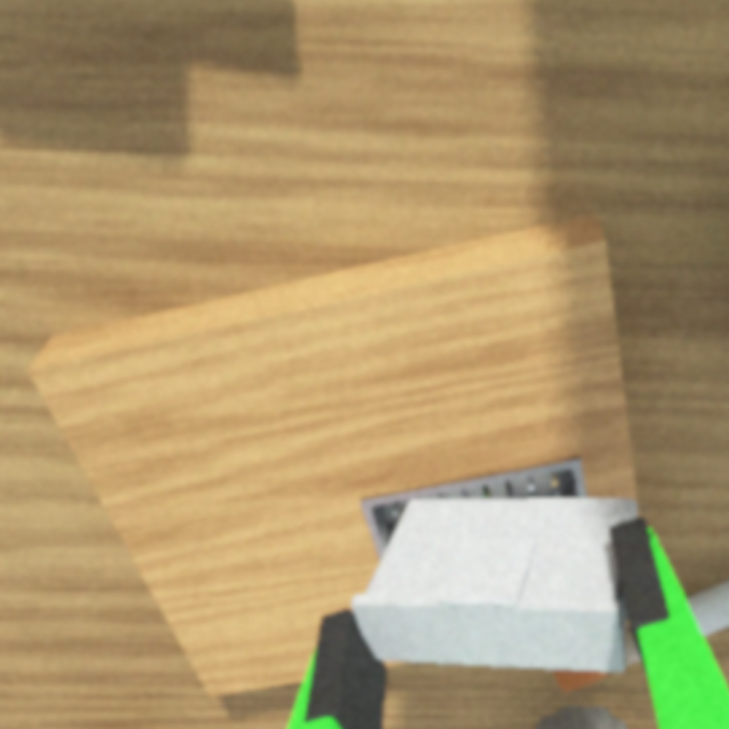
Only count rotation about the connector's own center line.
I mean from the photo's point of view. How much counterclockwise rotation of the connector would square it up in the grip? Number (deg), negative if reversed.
11
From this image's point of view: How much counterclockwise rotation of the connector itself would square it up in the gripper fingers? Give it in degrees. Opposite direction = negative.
11
